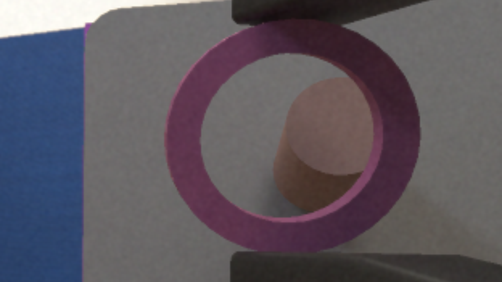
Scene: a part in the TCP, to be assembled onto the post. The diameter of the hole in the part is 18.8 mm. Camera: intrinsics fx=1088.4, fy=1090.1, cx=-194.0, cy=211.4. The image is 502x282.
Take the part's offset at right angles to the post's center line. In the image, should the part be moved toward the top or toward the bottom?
Top

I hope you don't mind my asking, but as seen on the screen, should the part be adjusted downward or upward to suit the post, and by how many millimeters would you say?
Upward, 4.5 mm

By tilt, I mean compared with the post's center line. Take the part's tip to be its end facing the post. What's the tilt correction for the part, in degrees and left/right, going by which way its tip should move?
4.1° right

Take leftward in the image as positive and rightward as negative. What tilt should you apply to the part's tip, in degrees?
-4.1°

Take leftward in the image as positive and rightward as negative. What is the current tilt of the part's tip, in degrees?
4.1°

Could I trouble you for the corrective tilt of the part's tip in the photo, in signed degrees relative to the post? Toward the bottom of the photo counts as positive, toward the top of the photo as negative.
+18.0°

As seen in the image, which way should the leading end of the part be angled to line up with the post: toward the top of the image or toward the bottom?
bottom

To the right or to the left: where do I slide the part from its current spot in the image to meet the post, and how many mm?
To the right, 8.0 mm

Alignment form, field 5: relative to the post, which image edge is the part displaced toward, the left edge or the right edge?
Left edge
